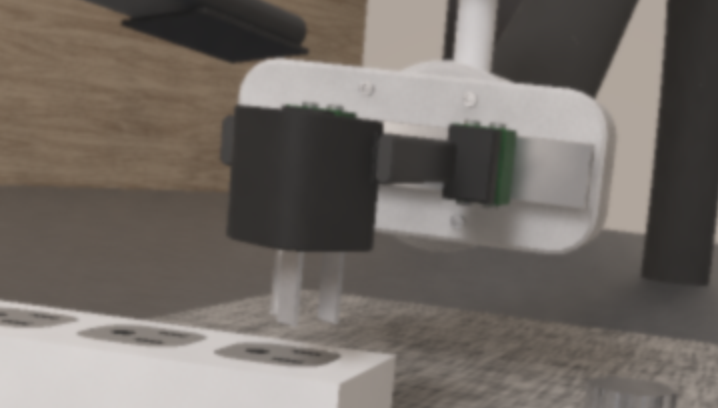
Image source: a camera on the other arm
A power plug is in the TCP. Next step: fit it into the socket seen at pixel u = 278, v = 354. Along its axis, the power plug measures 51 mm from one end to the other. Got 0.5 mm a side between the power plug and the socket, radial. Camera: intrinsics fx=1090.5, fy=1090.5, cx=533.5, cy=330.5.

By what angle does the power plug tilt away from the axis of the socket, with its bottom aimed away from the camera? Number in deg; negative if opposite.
1
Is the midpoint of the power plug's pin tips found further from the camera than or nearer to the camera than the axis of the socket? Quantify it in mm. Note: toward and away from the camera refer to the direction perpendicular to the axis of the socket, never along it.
Hard to tell from this view: probably between 22.0 mm nearer and 10.0 mm nearer. A closer look or another angle would help.
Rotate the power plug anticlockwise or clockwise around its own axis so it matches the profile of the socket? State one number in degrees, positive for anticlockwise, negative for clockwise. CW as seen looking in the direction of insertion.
29
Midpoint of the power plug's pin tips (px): (294, 319)
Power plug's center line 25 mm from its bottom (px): (302, 218)
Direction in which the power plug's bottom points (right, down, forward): [-0.11, 0.98, 0.16]
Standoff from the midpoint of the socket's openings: 11.7 mm
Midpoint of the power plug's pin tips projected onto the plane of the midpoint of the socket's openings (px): (291, 365)
